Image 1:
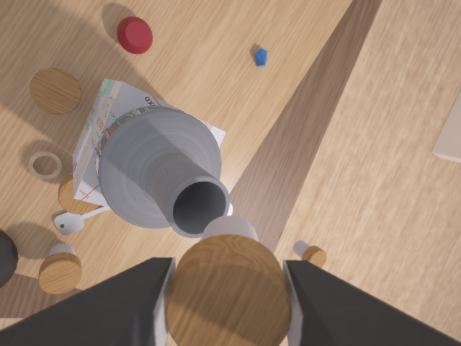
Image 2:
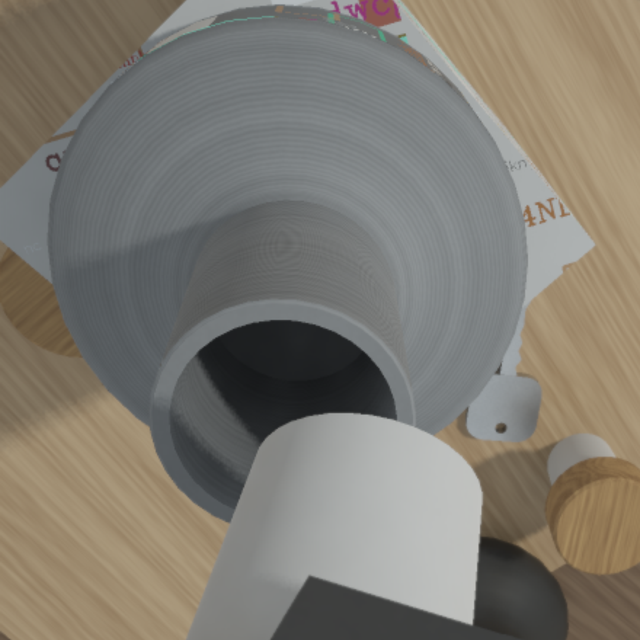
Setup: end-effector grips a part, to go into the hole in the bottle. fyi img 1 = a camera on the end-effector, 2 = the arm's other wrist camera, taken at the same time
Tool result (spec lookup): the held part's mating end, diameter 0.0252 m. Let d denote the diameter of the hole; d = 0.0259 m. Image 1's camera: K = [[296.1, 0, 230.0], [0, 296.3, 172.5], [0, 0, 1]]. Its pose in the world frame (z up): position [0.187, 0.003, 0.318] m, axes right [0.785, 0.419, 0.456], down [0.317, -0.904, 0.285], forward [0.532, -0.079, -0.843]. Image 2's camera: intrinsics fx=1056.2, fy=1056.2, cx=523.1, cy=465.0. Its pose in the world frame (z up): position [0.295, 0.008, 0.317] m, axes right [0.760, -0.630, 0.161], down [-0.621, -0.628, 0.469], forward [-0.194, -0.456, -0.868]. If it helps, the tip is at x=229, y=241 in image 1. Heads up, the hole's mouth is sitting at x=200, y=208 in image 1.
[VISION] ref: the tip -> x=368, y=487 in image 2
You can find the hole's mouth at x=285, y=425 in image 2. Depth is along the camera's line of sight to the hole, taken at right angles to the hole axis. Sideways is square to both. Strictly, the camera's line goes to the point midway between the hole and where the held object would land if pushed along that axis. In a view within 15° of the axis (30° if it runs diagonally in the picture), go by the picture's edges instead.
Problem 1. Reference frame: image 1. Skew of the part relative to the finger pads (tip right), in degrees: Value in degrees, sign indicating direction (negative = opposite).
0
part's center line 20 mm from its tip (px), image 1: x=229, y=268
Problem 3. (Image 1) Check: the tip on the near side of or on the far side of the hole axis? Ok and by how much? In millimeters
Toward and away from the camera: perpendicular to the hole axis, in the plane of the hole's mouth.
9.2 mm to the far side
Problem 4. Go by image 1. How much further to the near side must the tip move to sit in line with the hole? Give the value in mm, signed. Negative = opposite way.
9.2
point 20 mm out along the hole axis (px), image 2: x=278, y=512
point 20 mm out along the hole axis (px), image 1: x=219, y=227
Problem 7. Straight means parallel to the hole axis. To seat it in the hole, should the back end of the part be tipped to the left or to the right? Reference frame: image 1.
right
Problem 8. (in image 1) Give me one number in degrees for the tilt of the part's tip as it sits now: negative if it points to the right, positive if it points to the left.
-19°
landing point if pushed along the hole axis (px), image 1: x=210, y=221
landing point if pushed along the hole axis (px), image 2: x=363, y=407
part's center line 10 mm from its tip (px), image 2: x=350, y=571
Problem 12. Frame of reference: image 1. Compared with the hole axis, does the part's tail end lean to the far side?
no
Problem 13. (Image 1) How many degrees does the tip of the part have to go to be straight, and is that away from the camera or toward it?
20°, toward the camera
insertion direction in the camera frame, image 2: [-0.16, -0.47, 0.87]
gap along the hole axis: 19.3 mm
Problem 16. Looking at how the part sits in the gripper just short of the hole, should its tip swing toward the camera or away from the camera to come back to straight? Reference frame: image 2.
Its tip should swing 25° away from the camera.
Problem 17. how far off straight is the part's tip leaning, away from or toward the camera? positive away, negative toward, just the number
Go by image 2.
-25°
